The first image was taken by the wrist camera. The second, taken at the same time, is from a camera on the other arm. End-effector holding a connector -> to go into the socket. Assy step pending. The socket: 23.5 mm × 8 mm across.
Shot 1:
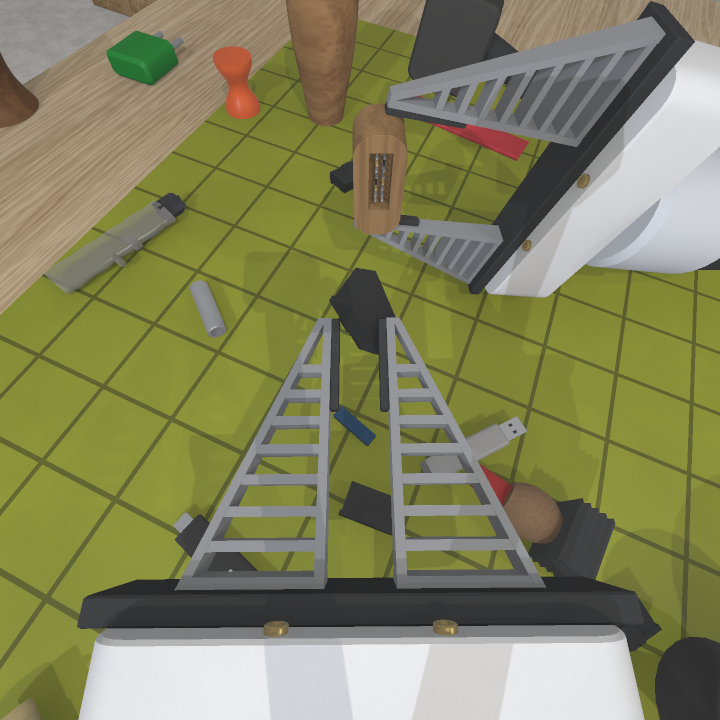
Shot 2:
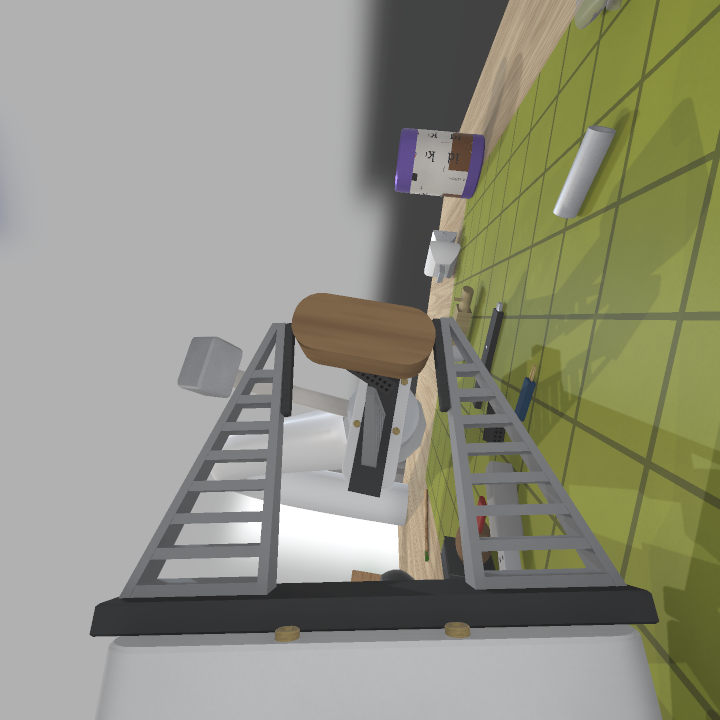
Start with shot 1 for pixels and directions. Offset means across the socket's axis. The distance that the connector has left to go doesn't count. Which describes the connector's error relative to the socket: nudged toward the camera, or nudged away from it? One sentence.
It's nudged away from the camera.

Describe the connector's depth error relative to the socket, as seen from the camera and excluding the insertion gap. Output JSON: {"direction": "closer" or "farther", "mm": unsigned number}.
{"direction": "farther", "mm": 5}

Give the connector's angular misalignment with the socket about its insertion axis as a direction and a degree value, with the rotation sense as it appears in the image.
anticlockwise 23.3 deg

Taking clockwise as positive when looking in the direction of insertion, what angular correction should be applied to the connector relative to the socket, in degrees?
23.3°

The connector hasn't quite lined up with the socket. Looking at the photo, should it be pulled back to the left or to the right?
It should be pulled back to the right.

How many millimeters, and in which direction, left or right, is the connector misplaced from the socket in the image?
2 mm, left

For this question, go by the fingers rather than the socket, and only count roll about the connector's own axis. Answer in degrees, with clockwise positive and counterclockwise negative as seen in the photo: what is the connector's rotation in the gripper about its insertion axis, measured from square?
-23.9°

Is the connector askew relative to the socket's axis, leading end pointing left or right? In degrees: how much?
right, 31.4°
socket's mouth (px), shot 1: (379, 184)
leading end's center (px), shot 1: (378, 295)
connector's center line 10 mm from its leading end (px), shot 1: (362, 318)
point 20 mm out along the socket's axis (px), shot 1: (382, 226)
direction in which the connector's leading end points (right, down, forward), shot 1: [0.51, -0.79, 0.34]
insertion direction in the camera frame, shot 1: [-0.02, -0.91, 0.42]
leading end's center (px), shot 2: (371, 377)
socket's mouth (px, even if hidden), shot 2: (353, 345)
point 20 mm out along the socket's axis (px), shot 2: (356, 363)
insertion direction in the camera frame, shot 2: [-0.03, -0.31, -0.95]
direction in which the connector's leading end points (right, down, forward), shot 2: [-0.16, 0.22, -0.96]
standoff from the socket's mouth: 44 mm
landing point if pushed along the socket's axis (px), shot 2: (370, 342)
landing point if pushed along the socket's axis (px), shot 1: (373, 196)
